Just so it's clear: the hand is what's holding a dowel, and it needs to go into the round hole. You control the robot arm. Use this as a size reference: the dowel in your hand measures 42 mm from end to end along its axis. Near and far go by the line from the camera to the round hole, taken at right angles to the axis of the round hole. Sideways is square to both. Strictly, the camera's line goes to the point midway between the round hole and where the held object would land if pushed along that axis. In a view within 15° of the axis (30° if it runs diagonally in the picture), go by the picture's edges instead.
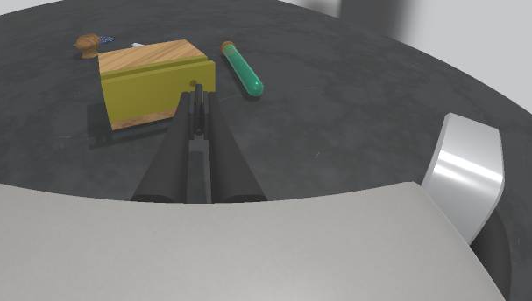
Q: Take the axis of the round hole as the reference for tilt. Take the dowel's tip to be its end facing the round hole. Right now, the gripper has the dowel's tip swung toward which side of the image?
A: Right

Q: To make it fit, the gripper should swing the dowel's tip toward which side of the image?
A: Left

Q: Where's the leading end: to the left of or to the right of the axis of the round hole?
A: Right

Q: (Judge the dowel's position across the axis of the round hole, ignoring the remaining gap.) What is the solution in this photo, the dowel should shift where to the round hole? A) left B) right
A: A

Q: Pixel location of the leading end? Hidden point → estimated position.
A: (198, 86)

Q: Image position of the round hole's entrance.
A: (193, 83)

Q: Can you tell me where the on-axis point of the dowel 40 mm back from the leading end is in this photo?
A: (198, 130)

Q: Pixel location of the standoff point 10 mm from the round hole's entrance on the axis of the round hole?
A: (199, 90)

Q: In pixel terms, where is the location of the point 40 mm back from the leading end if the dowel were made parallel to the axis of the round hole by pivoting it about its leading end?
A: (228, 118)

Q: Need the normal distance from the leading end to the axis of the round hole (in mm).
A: 1.7 mm
